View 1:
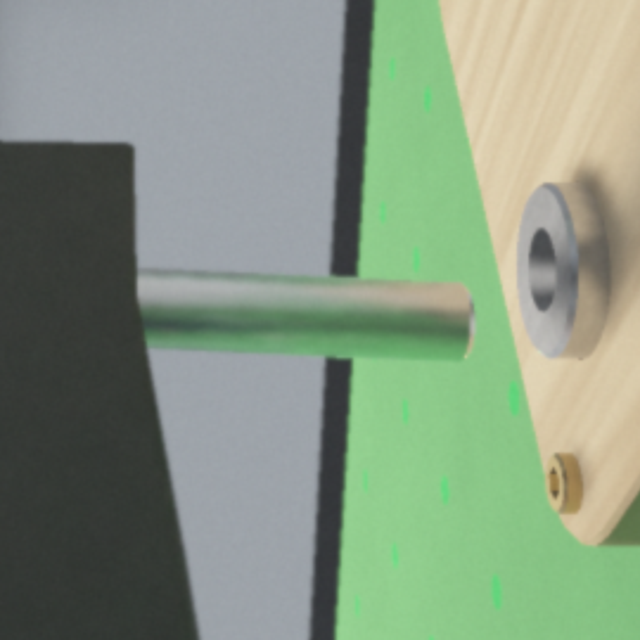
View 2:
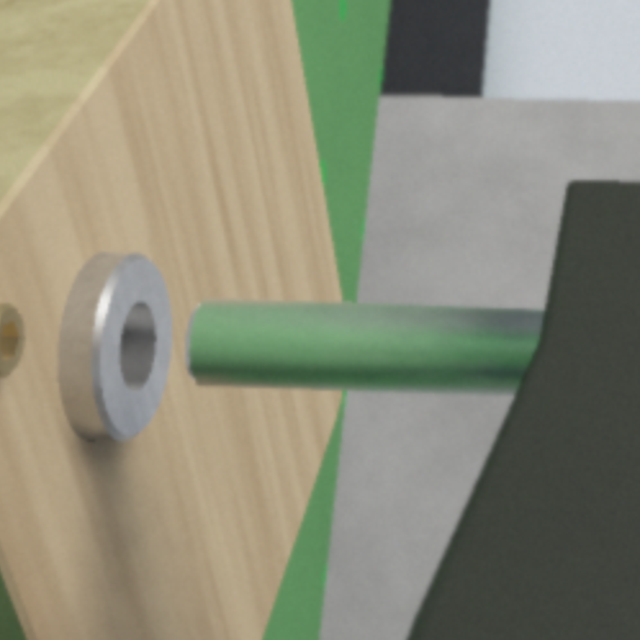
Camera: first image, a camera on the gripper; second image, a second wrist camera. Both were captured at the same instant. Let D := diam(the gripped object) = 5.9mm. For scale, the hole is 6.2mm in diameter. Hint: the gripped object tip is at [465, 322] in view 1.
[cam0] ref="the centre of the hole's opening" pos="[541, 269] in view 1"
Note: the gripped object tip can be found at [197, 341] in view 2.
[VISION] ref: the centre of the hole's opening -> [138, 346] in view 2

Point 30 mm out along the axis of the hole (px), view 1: [135, 263]
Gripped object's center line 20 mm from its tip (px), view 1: [195, 310]
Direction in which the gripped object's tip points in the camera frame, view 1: [1.00, 0.05, 0.03]
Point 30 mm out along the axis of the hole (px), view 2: [572, 353]
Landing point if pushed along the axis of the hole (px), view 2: [114, 340]
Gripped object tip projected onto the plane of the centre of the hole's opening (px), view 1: [539, 323]
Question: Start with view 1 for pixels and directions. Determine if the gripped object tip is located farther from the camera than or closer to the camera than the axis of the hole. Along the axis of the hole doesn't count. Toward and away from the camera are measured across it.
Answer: Farther
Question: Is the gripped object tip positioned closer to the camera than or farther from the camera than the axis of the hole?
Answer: Farther
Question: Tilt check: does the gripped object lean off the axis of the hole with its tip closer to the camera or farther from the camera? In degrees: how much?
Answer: Farther, 1 deg
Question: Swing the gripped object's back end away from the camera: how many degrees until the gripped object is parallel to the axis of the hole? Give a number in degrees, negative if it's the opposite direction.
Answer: 1
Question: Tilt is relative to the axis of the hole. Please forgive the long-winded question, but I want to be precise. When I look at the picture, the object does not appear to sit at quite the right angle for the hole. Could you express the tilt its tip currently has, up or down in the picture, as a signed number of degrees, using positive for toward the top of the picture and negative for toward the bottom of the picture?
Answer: -2°
